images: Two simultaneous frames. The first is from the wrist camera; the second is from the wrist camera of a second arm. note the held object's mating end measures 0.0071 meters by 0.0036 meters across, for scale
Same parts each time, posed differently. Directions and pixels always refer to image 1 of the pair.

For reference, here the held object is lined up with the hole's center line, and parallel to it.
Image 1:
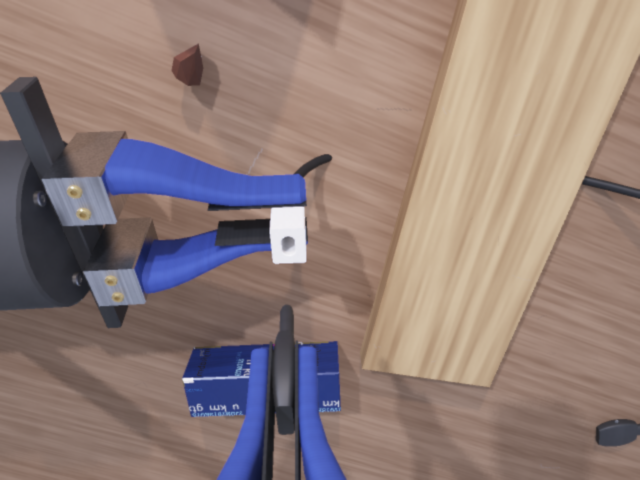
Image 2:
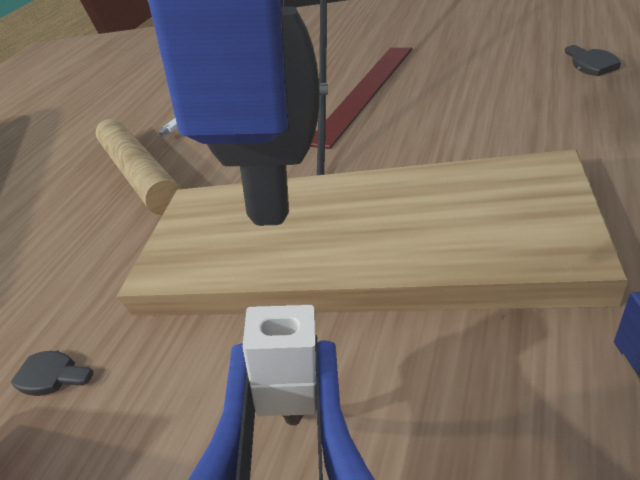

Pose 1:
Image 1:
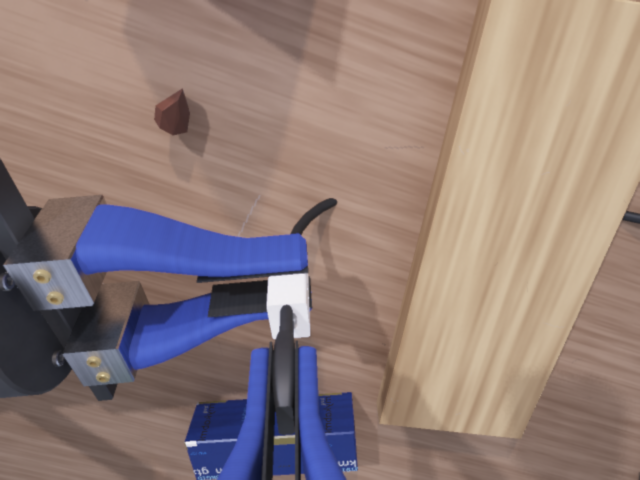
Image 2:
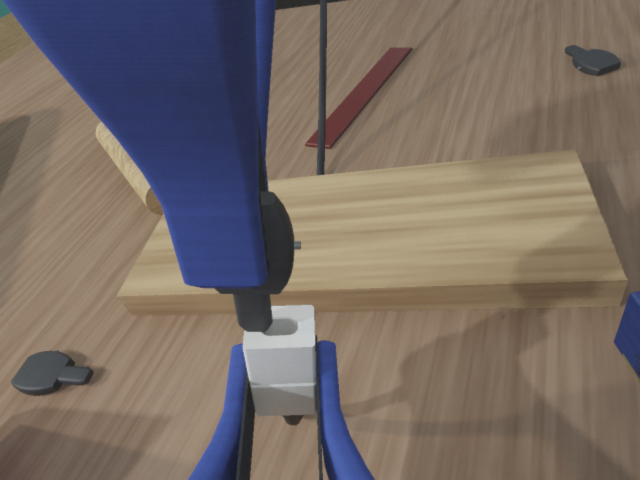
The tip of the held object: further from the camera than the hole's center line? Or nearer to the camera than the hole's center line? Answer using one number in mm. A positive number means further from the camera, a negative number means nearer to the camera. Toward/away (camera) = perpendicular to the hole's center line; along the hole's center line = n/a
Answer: -5

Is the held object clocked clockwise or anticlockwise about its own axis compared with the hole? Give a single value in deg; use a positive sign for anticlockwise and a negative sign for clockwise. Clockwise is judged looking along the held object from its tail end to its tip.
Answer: -3

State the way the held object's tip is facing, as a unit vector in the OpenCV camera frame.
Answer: [-0.05, -0.64, 0.77]

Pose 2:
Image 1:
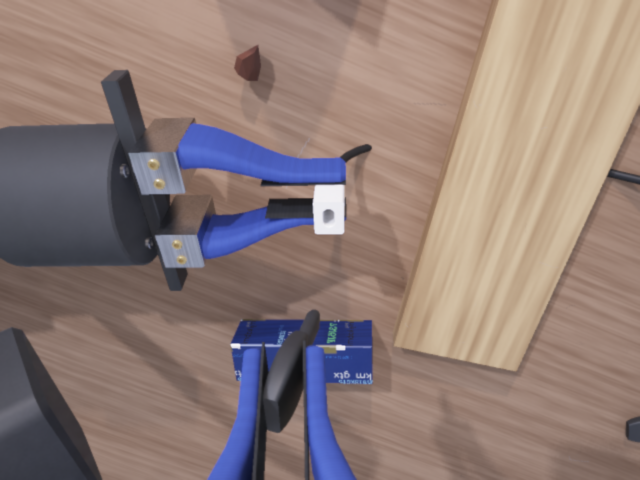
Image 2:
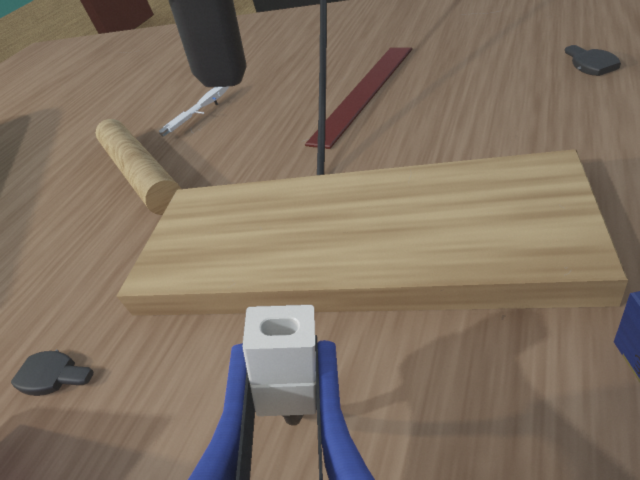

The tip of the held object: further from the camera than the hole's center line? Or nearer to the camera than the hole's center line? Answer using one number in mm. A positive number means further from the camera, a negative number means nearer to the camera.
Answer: -4

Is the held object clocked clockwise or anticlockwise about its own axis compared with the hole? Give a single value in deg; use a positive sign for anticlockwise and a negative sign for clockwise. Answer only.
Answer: -2

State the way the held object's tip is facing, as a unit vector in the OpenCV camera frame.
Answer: [0.29, -0.55, 0.78]

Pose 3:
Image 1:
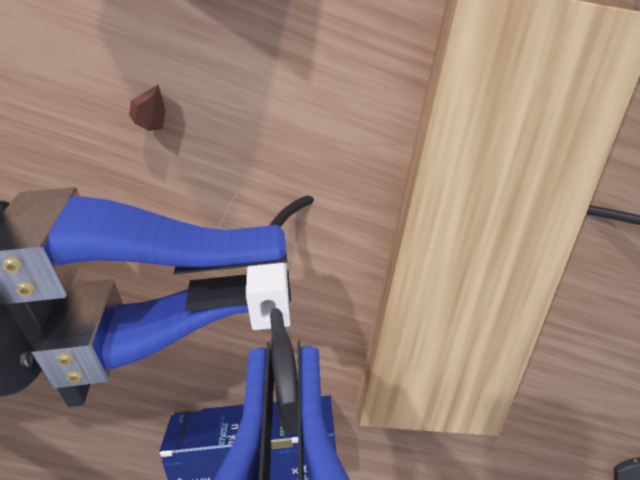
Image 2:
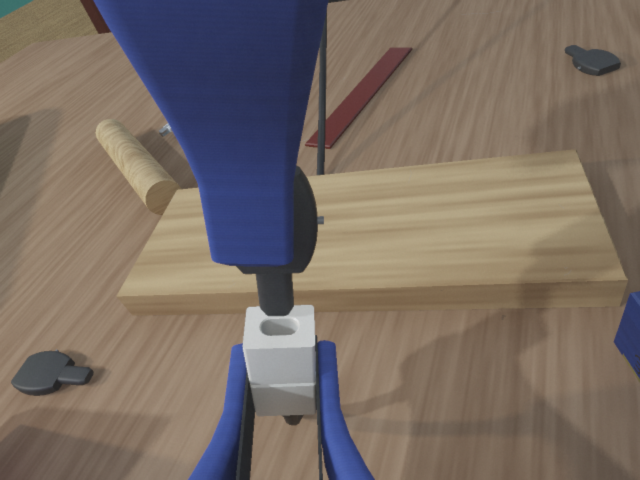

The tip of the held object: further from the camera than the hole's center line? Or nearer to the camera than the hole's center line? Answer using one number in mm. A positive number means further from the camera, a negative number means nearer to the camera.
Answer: -1

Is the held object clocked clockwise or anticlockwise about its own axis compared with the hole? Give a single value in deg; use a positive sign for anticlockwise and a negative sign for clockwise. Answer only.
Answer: -1

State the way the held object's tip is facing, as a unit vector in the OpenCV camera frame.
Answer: [-0.18, -0.58, 0.80]
